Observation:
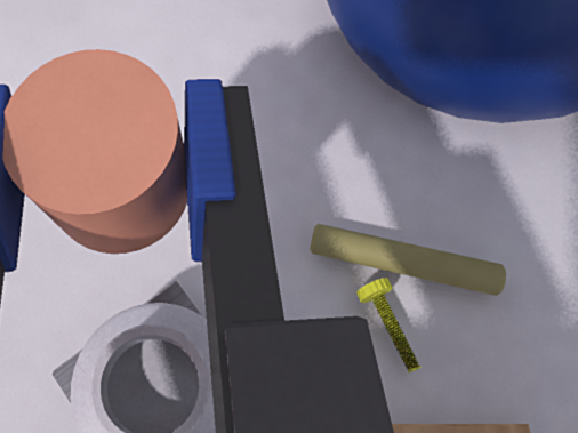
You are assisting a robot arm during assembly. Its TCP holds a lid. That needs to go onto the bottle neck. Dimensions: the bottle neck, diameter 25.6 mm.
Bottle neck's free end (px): (149, 385)
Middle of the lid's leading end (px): (120, 184)
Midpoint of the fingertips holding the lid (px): (103, 120)
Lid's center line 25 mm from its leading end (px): (94, 138)
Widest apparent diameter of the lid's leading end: 143 px
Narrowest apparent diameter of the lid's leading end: 132 px
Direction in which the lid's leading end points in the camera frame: [0.03, 0.35, 0.94]
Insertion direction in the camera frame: [-0.03, 0.35, 0.93]
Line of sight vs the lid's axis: 21°

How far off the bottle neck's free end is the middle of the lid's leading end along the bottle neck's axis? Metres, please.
Can't tell exactly from nearly end-on: about 0.0180 to 0.0330 m. A look from the side would settle it.
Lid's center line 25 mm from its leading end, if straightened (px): (103, 137)
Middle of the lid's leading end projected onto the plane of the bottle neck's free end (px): (129, 211)

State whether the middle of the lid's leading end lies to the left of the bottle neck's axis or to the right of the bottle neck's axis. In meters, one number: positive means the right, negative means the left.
-0.0062

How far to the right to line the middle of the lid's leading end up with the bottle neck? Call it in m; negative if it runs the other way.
0.0062

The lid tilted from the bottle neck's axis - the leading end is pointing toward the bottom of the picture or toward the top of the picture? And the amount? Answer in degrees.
0°

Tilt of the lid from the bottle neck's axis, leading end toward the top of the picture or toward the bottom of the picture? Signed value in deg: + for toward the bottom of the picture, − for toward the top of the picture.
0

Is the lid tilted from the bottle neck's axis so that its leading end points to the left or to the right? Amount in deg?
Right, 3°

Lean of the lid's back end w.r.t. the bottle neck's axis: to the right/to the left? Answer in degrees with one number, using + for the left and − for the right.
3

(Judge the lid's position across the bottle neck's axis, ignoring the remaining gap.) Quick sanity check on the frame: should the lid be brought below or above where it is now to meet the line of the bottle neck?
Below
